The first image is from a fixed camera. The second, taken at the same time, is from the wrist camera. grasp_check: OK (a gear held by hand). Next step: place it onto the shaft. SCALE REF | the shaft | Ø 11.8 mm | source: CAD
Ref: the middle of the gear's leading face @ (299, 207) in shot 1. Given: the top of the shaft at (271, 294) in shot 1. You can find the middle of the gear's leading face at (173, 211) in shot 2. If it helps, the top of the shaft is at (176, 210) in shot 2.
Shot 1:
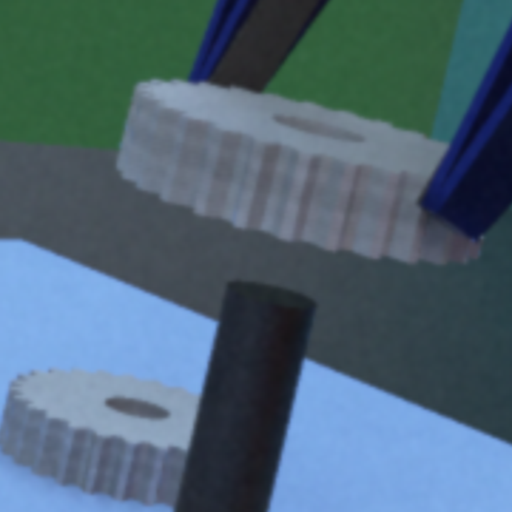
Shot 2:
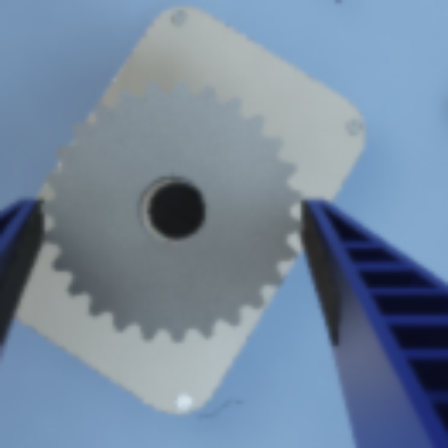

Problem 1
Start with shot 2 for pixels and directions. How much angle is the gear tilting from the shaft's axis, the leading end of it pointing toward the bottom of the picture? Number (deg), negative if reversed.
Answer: 0
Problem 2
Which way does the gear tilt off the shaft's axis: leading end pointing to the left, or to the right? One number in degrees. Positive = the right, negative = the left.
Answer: 1
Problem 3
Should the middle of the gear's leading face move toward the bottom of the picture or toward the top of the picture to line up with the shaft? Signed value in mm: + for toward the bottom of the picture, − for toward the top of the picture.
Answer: -0.5
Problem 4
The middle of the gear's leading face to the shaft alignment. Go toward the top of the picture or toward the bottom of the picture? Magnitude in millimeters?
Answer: up, 0.5 mm
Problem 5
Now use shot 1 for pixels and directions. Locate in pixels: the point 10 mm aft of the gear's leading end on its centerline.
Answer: (318, 131)
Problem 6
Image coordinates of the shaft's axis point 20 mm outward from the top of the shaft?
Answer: (307, 141)
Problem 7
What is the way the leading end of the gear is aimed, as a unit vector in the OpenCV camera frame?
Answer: [-0.24, 0.97, 0.05]
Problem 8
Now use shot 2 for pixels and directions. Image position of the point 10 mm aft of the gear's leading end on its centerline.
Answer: (172, 209)
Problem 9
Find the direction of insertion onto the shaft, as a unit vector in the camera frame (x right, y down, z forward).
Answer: [-0.02, 0.13, 0.99]
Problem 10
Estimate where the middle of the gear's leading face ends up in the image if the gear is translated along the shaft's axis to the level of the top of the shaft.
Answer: (173, 213)
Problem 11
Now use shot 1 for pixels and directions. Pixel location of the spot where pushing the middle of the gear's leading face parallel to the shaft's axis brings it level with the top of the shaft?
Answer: (278, 296)
